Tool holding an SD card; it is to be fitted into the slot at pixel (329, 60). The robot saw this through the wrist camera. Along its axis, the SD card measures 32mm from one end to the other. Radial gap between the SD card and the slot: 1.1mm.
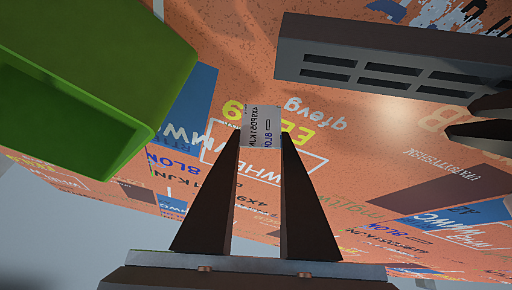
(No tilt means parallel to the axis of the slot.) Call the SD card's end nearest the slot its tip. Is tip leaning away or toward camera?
toward
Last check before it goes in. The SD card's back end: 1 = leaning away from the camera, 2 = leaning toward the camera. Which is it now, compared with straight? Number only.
1
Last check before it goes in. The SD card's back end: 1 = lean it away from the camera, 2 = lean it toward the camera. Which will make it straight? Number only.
2
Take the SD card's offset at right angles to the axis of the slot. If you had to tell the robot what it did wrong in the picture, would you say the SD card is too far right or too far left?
I'd say it's too far left.
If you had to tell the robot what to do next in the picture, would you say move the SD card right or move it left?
I'd say move it right.
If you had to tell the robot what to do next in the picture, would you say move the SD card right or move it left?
I'd say move it right.
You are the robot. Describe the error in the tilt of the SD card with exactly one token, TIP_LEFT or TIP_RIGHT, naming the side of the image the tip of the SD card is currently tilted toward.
TIP_LEFT
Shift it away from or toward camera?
Toward
